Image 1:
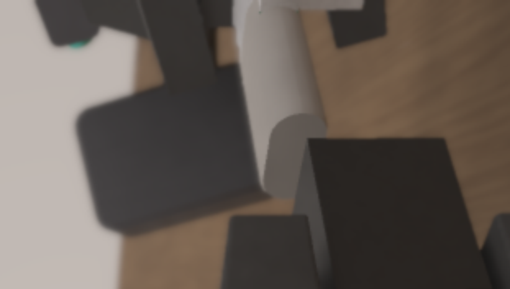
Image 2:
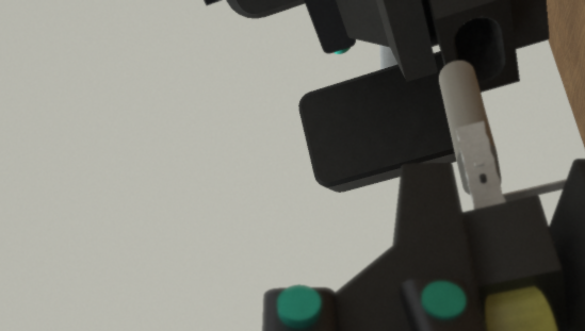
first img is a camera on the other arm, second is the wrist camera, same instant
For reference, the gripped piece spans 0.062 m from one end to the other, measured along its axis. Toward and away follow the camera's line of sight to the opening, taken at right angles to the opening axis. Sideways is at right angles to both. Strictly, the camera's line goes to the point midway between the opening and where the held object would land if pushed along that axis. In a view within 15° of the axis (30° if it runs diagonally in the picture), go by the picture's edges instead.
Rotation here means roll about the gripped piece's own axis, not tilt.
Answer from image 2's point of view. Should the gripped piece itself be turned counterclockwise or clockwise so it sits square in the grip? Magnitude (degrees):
17.4° clockwise

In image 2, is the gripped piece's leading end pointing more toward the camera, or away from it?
away
